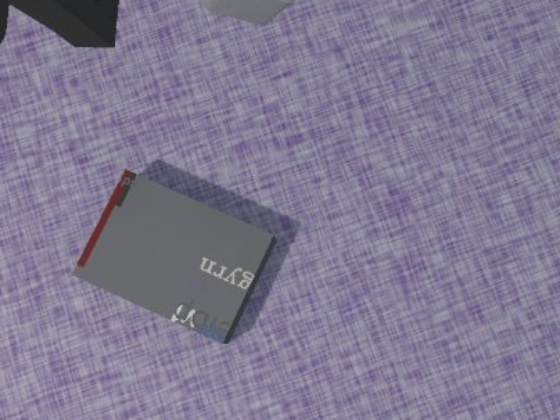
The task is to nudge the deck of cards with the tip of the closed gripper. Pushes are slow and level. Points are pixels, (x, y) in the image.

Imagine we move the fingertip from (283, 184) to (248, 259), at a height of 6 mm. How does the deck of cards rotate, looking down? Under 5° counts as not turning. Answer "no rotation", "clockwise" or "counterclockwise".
clockwise
